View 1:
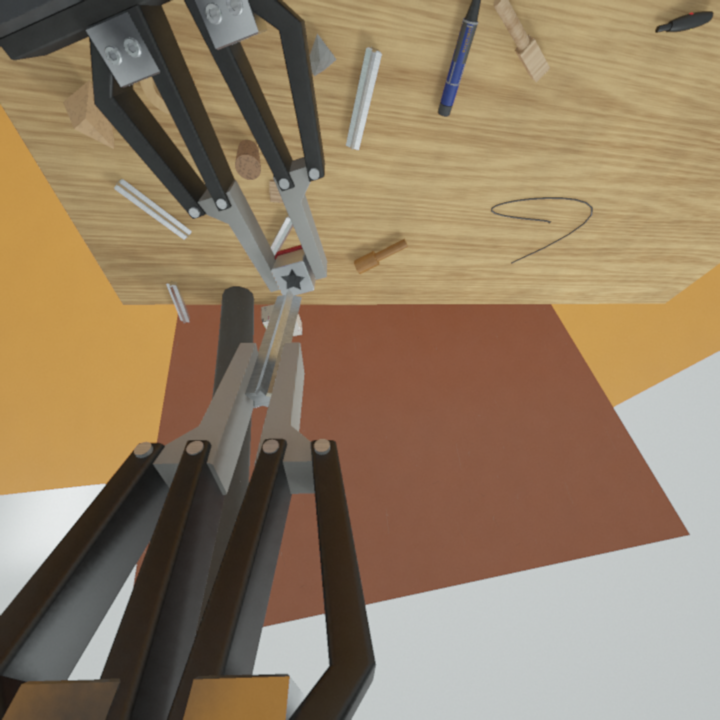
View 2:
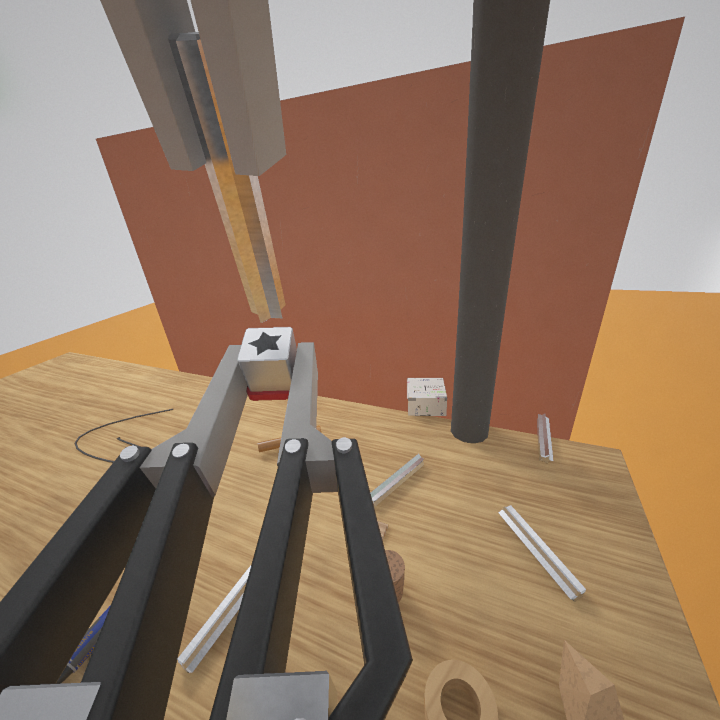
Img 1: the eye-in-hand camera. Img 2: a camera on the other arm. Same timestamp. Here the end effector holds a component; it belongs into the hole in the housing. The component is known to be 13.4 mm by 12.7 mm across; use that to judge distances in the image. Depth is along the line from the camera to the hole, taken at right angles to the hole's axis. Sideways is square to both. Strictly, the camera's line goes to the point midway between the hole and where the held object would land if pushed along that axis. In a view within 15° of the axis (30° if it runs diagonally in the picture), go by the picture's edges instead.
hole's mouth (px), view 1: [293, 280]
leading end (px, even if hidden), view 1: [290, 299]
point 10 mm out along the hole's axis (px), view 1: [290, 288]
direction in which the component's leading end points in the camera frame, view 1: [-0.02, -0.64, 0.77]
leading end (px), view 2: [270, 313]
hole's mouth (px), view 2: [265, 342]
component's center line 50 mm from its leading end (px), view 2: [232, 174]
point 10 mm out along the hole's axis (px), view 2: [260, 323]
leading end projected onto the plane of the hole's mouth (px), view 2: [275, 332]
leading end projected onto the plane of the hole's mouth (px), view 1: [292, 290]
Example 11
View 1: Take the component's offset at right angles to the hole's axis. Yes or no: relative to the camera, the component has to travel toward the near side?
Yes
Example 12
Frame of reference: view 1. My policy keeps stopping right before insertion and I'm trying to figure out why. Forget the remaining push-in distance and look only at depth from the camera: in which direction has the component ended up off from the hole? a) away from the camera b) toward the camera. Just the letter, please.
a
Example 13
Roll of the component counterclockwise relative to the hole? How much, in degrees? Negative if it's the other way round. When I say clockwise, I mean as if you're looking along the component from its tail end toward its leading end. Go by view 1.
-1
